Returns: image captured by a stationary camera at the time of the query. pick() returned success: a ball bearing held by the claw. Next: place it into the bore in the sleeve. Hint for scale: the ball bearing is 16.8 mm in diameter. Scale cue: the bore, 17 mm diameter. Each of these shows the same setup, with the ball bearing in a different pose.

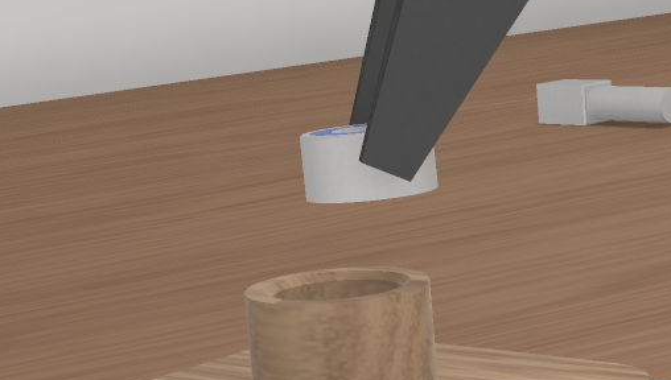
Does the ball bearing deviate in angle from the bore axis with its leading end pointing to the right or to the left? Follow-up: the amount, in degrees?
1 degree right
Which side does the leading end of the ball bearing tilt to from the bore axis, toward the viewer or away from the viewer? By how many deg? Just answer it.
2 degrees toward
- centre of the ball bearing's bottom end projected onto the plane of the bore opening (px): (379, 281)

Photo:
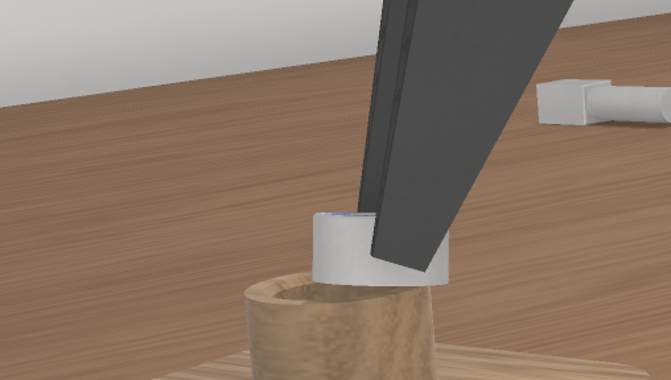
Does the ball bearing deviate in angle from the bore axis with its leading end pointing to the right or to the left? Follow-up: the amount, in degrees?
6 degrees left
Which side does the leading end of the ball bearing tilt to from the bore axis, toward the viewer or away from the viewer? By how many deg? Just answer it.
7 degrees toward
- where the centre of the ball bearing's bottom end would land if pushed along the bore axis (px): (380, 293)

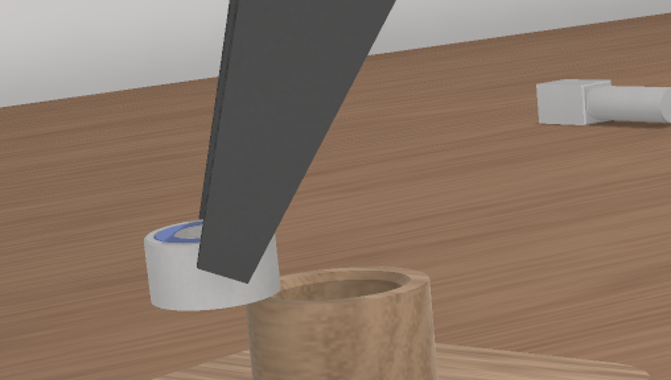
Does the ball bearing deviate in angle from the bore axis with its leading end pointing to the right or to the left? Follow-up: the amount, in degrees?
1 degree right
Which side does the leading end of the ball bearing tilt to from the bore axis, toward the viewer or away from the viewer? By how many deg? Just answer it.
2 degrees away
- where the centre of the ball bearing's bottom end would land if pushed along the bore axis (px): (216, 297)

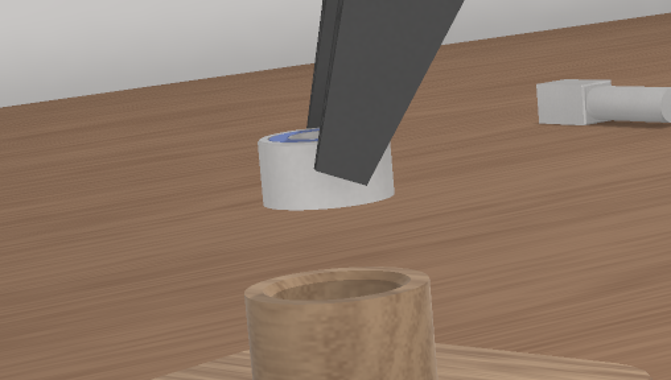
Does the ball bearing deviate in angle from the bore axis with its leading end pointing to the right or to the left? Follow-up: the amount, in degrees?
0 degrees
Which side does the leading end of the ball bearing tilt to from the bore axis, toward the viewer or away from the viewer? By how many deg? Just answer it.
0 degrees
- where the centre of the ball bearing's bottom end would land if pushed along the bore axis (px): (336, 284)

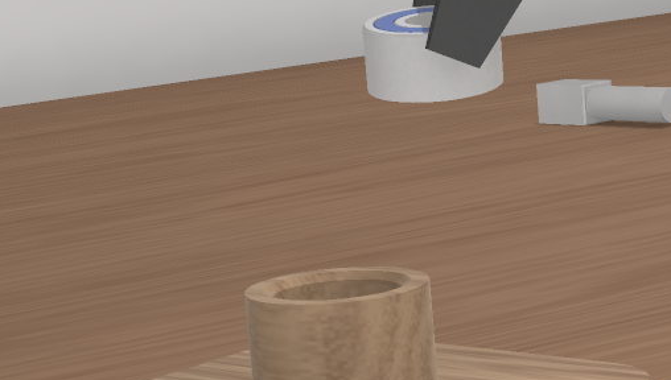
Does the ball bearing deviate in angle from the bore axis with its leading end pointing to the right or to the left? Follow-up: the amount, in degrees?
0 degrees
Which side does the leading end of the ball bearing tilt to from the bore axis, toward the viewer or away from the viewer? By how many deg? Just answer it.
9 degrees away
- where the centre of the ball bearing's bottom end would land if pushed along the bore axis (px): (451, 280)

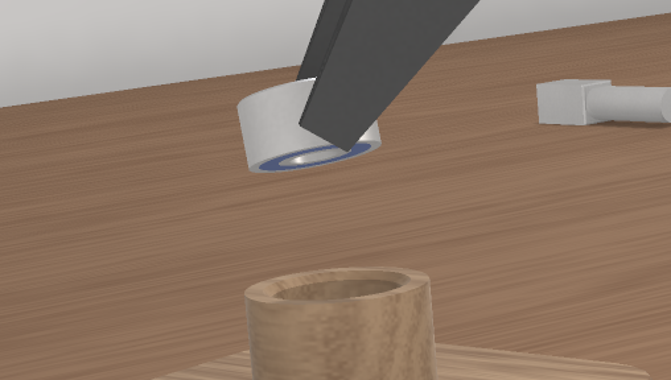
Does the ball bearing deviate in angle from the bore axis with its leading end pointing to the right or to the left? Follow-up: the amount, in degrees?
6 degrees right
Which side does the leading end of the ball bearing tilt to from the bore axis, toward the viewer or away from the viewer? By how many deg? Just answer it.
16 degrees toward
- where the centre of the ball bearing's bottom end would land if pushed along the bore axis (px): (327, 294)

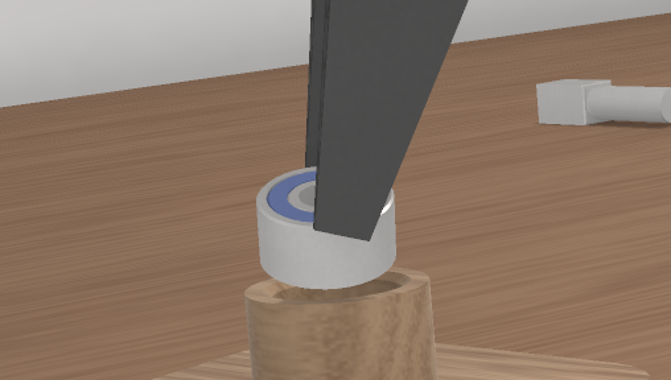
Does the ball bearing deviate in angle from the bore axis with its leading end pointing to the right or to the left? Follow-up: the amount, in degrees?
2 degrees left
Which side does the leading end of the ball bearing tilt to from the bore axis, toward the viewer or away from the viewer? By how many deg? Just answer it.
19 degrees away
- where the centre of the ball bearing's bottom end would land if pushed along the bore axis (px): (331, 300)

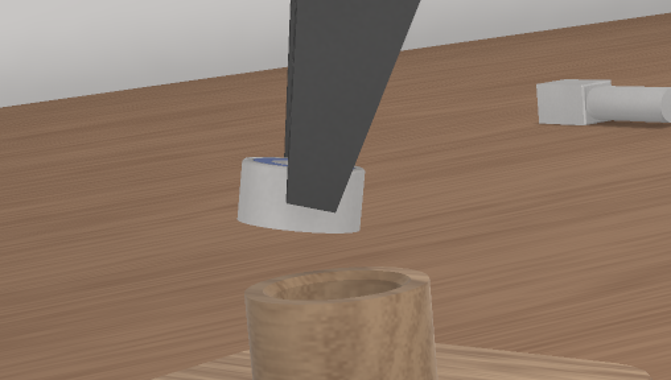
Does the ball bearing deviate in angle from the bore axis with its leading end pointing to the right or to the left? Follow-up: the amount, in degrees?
10 degrees left
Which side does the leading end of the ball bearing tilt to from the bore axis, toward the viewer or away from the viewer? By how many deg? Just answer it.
3 degrees toward
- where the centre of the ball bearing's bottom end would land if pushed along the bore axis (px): (302, 264)
